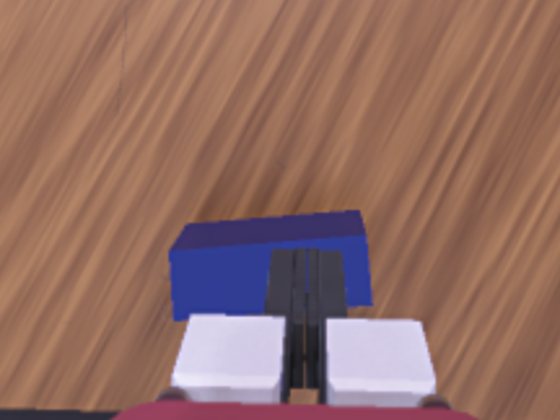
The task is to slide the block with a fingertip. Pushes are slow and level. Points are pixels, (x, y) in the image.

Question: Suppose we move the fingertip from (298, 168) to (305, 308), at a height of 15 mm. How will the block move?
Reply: It slides, and turns clockwise by about 55° (seen from above).
